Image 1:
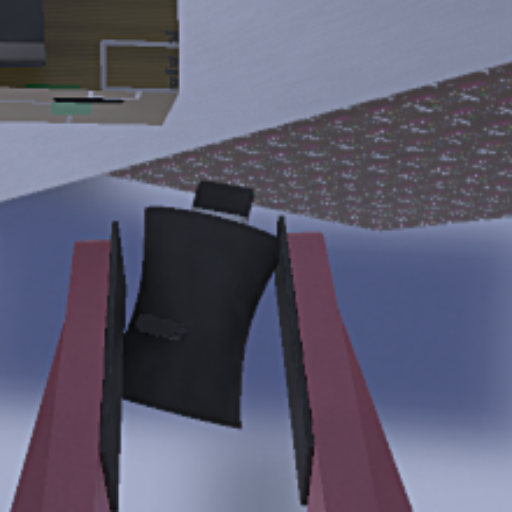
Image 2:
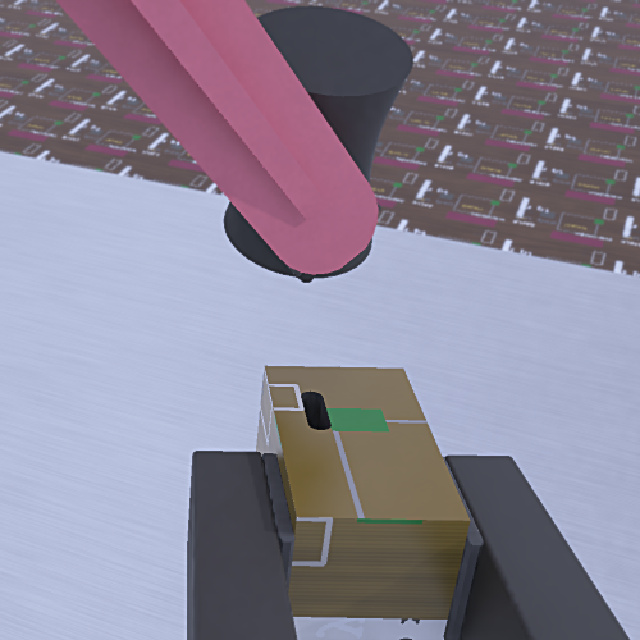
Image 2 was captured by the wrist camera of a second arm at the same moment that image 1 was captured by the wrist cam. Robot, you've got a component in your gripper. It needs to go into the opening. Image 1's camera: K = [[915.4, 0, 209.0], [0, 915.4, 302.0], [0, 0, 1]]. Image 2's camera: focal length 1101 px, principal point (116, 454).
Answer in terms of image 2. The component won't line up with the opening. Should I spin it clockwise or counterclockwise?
Spin it 32° clockwise.
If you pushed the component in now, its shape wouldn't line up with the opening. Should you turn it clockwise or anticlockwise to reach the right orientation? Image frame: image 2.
Turn it clockwise.
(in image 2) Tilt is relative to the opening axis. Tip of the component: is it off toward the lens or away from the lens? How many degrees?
Away from the lens, 16°
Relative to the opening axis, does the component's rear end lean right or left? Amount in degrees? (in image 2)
right, 3 degrees
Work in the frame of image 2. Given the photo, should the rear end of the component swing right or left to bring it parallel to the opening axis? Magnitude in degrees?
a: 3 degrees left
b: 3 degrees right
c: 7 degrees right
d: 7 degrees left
a
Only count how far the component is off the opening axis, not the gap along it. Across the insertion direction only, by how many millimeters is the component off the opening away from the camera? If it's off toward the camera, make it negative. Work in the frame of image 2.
+18.7 mm
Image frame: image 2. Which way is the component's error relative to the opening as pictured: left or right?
Left
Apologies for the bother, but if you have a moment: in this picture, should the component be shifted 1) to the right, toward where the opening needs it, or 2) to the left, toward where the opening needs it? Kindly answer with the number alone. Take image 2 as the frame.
1
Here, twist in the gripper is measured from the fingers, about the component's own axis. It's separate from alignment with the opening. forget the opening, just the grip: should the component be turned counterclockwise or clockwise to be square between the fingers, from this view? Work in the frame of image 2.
clockwise
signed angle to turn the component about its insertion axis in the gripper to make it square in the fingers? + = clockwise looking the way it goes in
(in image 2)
+22°
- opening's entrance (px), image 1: (88, 100)
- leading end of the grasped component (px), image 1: (227, 185)
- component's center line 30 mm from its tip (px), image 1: (173, 389)
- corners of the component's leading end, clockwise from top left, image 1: (198, 179), (251, 188), (255, 191), (203, 182)
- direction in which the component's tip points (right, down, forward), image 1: [0.25, -0.96, 0.08]
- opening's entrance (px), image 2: (315, 410)
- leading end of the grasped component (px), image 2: (291, 265)
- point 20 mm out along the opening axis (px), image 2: (333, 269)
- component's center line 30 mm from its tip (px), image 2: (322, 70)
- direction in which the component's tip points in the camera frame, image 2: [-0.01, 0.66, 0.75]
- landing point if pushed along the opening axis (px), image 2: (283, 343)
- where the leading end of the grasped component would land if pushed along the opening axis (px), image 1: (225, 100)
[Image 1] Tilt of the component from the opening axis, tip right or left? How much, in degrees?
right, 16 degrees
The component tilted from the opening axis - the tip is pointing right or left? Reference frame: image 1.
right
